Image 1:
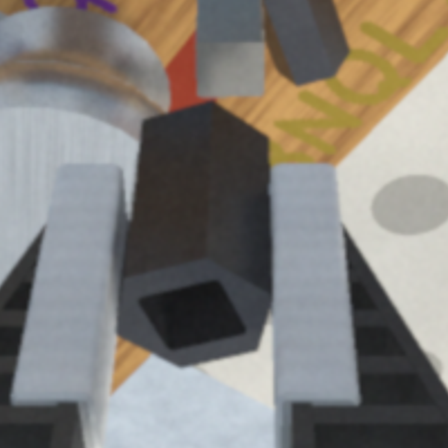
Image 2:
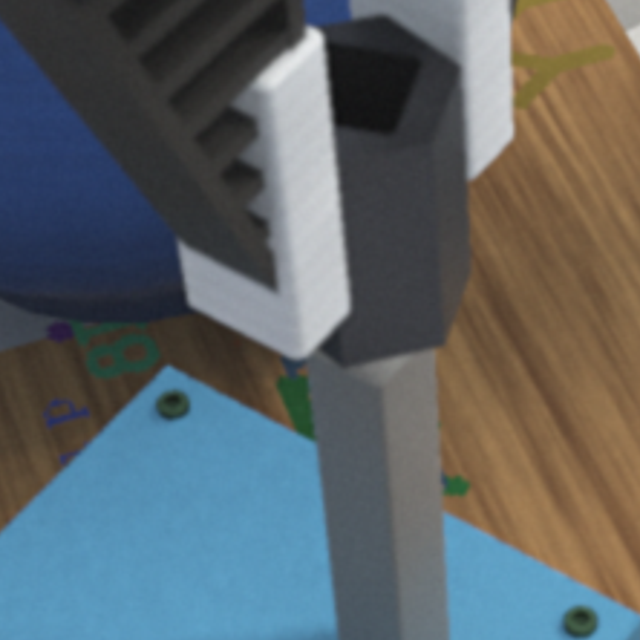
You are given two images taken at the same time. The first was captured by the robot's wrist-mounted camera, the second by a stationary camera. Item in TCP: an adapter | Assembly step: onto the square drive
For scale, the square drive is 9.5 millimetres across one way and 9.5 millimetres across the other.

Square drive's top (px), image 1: (230, 70)
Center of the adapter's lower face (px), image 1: (200, 154)
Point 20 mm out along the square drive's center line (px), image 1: (230, 166)
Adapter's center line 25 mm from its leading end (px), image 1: (193, 298)
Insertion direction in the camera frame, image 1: [-0.01, -0.63, 0.78]
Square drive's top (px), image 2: (369, 338)
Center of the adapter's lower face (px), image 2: (373, 294)
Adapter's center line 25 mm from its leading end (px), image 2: (356, 107)
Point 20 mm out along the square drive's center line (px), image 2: (358, 200)
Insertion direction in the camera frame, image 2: [-0.07, 0.64, 0.76]
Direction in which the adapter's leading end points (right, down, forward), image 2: [-0.07, 0.63, 0.77]
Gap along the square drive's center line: 13.0 mm
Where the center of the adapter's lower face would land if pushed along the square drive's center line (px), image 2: (380, 381)
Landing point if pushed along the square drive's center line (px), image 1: (202, 93)
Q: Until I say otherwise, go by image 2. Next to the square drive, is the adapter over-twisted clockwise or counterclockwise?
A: counterclockwise
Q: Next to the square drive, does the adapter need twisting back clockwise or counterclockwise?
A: clockwise
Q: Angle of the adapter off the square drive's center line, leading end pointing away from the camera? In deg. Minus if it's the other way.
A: 1
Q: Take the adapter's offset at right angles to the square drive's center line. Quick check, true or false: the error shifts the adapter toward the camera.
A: True
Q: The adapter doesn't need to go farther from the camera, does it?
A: Yes, it does.
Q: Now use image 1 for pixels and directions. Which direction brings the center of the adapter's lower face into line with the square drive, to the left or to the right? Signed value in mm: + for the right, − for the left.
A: 3.9
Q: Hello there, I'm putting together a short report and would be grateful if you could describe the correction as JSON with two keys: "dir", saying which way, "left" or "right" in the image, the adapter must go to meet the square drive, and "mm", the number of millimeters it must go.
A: {"dir": "right", "mm": 3.9}
